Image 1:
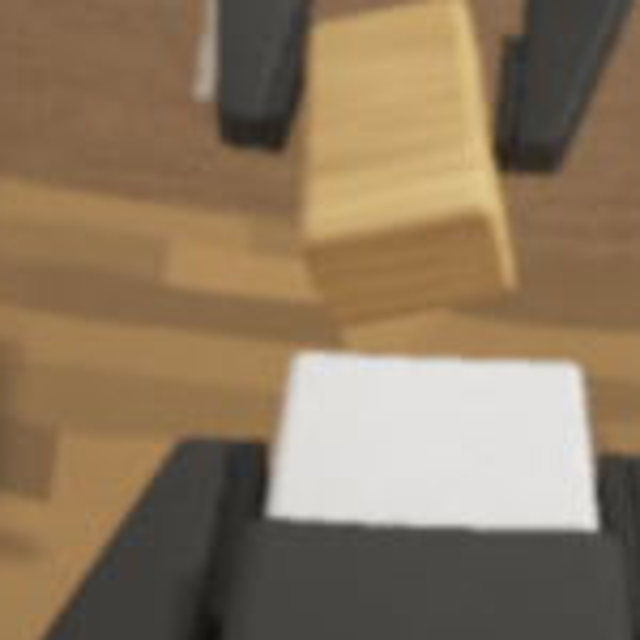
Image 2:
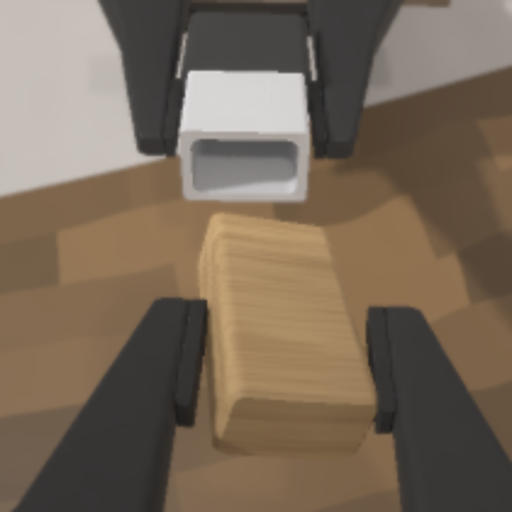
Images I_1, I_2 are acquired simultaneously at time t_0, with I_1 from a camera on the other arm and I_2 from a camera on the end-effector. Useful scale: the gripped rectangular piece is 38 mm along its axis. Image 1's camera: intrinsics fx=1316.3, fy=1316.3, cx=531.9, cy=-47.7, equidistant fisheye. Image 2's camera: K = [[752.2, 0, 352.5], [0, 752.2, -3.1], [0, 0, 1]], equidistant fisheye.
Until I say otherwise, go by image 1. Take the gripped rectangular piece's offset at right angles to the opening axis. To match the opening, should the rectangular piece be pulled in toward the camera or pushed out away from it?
Pushed out
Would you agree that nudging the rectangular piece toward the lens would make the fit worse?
Yes
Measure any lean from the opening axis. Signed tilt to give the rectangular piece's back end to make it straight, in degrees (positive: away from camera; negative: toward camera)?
+9°
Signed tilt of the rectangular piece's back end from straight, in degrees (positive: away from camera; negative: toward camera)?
-9°
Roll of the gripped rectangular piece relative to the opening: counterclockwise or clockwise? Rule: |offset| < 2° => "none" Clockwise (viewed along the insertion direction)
Clockwise
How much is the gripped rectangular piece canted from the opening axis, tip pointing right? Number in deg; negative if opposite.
6
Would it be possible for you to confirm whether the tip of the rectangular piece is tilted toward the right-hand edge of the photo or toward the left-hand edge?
It is tilted toward the right-hand edge.
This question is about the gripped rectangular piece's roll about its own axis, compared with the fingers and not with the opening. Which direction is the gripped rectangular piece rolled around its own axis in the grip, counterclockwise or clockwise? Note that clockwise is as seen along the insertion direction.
Clockwise
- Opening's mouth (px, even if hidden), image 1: (433,438)
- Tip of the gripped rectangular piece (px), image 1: (409,273)
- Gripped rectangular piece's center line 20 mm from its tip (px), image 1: (400,145)
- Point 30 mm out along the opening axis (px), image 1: (440,243)
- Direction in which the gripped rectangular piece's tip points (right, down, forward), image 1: [0.12, 0.51, -0.85]
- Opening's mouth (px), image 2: (244,167)
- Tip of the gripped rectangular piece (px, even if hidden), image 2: (262,249)
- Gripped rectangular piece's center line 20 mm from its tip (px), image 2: (278,335)
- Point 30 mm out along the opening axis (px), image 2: (243,294)
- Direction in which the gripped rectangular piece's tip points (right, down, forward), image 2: [-0.21, -0.33, 0.92]
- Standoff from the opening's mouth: 21.9 mm
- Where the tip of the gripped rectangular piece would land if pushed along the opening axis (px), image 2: (260,161)
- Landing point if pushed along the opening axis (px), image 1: (399,421)
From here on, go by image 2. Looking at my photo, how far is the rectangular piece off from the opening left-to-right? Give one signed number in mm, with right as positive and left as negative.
+2.9 mm
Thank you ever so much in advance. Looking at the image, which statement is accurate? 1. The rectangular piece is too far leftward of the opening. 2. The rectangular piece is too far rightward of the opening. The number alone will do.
2
